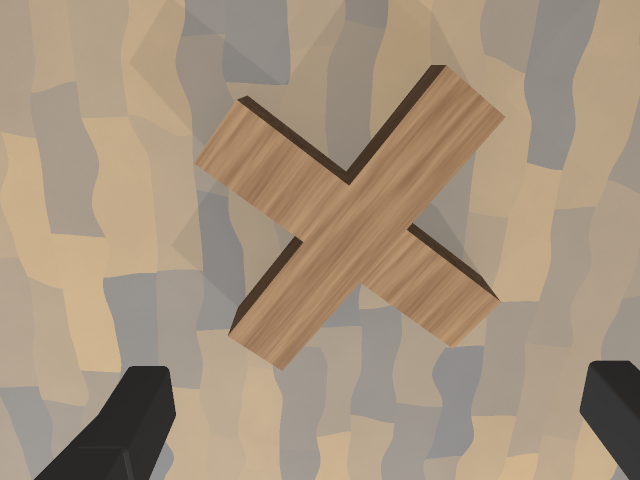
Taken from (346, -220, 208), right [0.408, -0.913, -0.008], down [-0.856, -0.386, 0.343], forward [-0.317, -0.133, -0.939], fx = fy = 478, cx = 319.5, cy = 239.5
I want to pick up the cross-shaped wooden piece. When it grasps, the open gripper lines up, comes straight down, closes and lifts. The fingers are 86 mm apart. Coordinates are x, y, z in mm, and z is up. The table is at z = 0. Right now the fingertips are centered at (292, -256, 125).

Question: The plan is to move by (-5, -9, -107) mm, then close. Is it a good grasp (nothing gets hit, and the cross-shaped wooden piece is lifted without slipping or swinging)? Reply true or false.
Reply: true
